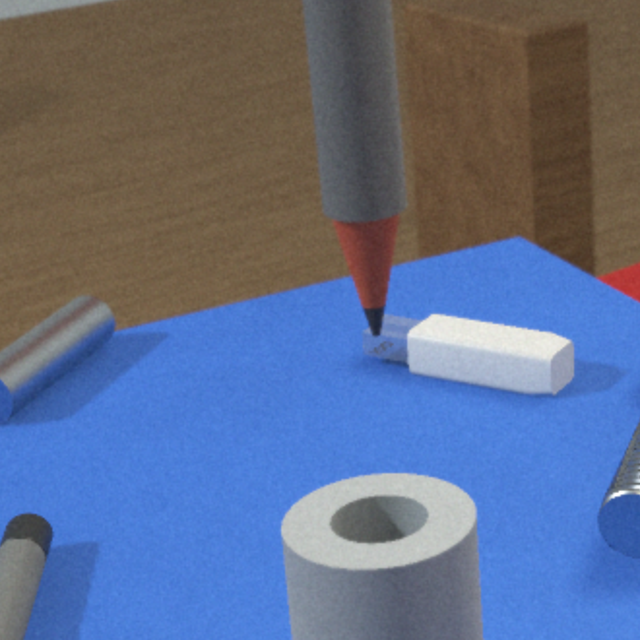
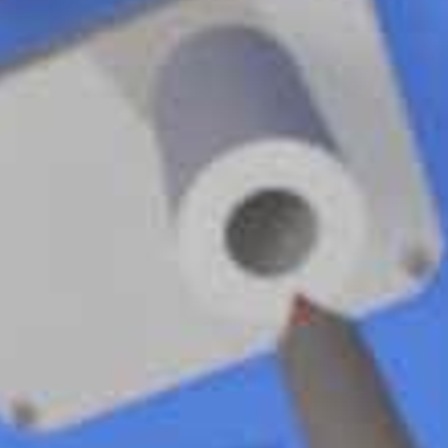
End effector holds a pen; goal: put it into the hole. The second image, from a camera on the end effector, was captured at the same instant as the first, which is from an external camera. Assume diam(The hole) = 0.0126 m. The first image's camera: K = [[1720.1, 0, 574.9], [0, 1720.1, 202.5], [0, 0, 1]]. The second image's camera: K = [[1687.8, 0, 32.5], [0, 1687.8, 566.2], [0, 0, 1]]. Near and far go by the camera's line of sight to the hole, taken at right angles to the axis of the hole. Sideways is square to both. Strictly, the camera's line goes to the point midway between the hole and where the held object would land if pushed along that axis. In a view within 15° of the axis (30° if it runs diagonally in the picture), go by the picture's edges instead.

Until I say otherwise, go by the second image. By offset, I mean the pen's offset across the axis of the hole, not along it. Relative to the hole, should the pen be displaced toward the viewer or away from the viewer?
Away from the viewer
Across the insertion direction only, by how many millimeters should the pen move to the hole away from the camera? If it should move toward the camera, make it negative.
+1.5 mm
